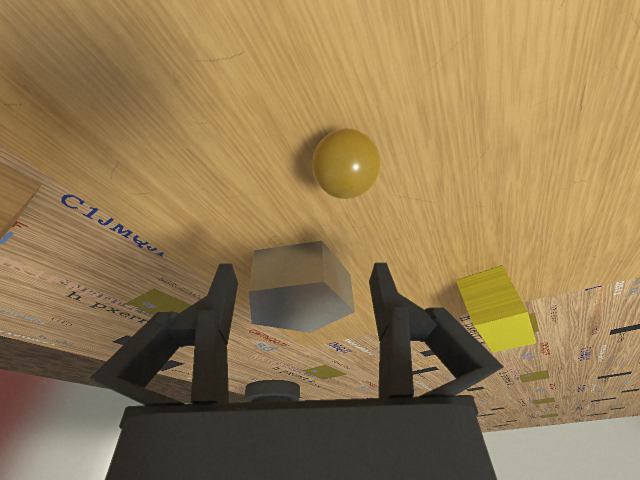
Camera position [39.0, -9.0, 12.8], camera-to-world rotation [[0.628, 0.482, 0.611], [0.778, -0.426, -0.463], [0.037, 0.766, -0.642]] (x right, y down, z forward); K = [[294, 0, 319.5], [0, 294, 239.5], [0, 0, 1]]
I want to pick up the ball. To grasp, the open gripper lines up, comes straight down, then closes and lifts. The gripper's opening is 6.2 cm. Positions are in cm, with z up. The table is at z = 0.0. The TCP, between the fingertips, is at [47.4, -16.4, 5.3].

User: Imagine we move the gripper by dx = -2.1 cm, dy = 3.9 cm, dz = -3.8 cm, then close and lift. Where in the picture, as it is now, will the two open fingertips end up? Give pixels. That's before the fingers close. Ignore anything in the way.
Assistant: [268, 144] and [410, 146]

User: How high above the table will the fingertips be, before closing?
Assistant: 1.5 cm

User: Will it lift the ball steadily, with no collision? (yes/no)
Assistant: yes

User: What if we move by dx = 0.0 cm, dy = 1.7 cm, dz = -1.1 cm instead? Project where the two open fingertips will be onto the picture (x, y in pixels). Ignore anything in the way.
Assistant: [263, 238] and [399, 238]

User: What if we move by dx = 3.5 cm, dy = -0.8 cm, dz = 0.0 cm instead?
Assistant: [278, 306] and [392, 304]

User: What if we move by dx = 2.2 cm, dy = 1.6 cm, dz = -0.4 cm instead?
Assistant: [295, 274] and [421, 273]

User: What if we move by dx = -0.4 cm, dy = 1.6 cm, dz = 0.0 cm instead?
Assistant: [252, 255] and [399, 255]
